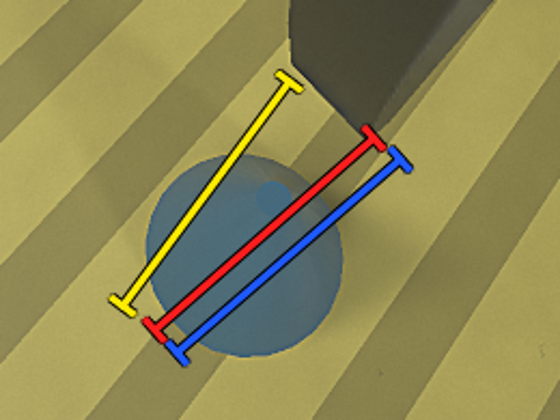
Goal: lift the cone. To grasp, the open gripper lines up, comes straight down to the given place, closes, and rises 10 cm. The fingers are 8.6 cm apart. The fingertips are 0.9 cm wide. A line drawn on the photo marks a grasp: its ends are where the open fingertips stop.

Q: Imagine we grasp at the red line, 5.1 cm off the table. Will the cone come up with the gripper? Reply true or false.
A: true
